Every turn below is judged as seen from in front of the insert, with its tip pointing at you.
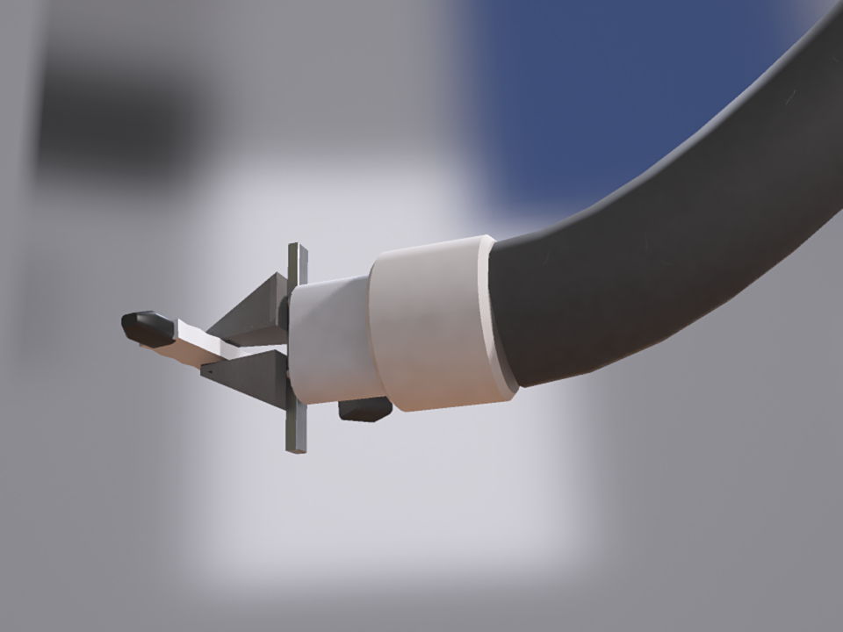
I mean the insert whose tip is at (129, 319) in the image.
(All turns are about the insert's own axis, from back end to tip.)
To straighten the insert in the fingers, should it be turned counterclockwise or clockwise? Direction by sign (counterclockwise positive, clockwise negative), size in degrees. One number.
-5
